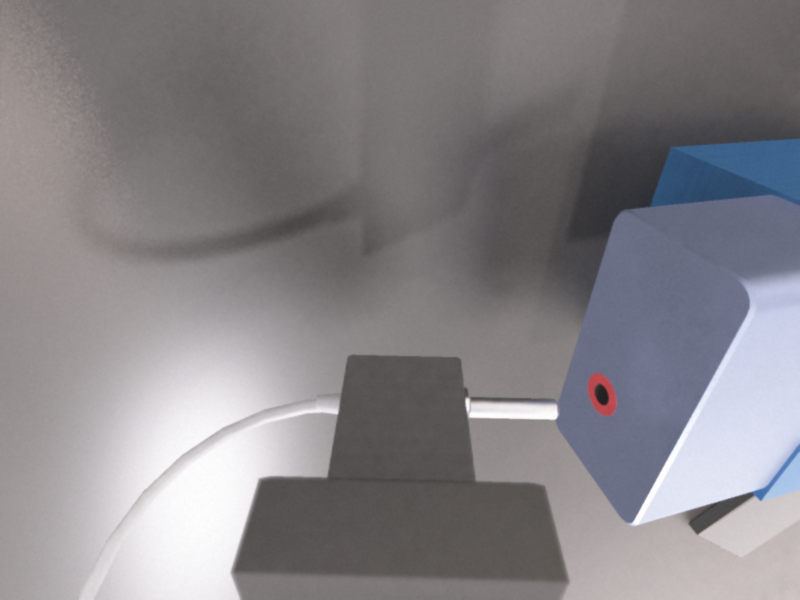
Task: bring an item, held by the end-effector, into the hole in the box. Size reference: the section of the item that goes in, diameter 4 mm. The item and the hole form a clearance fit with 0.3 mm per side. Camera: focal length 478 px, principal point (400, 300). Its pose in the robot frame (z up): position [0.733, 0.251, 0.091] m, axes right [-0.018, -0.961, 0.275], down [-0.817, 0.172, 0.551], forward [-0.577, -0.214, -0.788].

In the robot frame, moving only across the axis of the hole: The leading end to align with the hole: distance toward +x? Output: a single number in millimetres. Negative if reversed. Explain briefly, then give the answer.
Move toward the bottom of the picture ≈ -1.0 mm, along [-0.61, 0.03, 0.79]
Move further from the camera ≈ -0.4 mm, along [-0.79, 0.04, -0.61]
x: -1.0 × -0.61 + -0.4 × -0.79 = 0.9 mm
Final answer: 0.9

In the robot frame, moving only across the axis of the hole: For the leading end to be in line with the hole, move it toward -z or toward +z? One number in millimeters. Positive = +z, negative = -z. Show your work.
Move toward the bottom of the picture ≈ -1.0 mm, along [-0.61, 0.03, 0.79]
Move further from the camera ≈ -0.4 mm, along [-0.79, 0.04, -0.61]
z: -1.0 × 0.79 + -0.4 × -0.61 = -0.5 mm
Final answer: -0.5

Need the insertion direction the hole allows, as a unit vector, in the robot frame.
[-0.05, -1.00, 0.00]

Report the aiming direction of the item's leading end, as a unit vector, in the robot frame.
[-0.03, -0.95, 0.30]

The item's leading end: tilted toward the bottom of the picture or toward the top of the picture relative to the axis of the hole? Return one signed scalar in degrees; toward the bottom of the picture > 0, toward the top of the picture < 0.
13

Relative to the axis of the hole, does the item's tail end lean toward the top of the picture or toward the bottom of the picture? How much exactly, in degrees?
Up, 13°

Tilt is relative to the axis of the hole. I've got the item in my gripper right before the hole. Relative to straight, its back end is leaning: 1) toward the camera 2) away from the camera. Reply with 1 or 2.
2

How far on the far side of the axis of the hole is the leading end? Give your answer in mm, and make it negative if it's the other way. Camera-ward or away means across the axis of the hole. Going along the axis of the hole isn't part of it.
0.4

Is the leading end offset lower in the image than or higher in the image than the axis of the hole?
Lower

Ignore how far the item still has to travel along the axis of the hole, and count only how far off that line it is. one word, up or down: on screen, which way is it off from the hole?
down

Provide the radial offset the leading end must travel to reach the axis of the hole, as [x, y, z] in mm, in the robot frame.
[1.0, 0.0, -0.5]

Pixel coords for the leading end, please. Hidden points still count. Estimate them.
(557, 409)

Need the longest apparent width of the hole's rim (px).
23 px

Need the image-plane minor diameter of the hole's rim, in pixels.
13 px

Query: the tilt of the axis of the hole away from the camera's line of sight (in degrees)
56°

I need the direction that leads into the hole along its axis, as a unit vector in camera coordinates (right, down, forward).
[0.96, -0.13, 0.24]

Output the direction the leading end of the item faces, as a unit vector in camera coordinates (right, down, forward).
[1.00, 0.02, -0.01]

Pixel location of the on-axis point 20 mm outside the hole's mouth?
(513, 413)

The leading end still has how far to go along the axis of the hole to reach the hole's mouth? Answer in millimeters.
10.4 mm

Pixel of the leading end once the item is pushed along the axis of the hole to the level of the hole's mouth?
(601, 399)

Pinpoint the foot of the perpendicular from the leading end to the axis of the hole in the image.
(556, 403)
